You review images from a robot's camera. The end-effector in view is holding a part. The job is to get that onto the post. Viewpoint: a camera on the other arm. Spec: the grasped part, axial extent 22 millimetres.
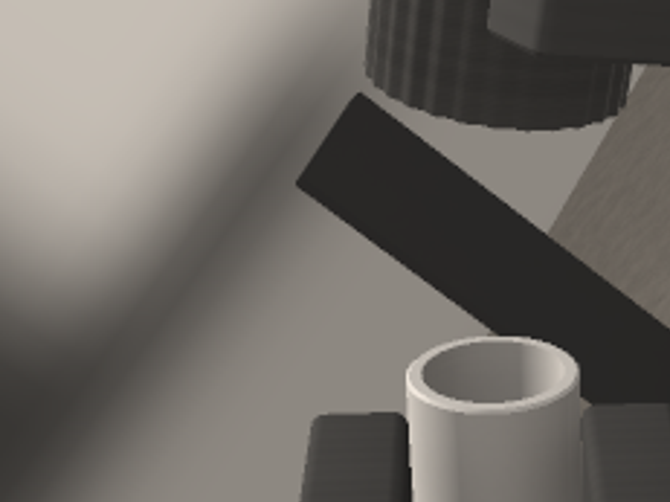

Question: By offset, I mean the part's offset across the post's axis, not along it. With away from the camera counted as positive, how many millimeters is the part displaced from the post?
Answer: -5 mm

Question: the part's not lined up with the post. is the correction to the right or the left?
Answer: to the left

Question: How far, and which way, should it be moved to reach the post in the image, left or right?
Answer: 1 mm left

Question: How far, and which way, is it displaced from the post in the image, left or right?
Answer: 1 mm right

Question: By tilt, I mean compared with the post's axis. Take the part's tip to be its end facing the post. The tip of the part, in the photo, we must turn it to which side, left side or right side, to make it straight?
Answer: right

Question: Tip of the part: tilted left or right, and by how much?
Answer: Left by 9°

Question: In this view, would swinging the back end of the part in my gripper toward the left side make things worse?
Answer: No

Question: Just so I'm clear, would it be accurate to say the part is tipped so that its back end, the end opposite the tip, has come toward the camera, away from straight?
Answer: Yes

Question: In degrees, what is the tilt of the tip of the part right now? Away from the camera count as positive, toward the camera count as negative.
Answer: +3°
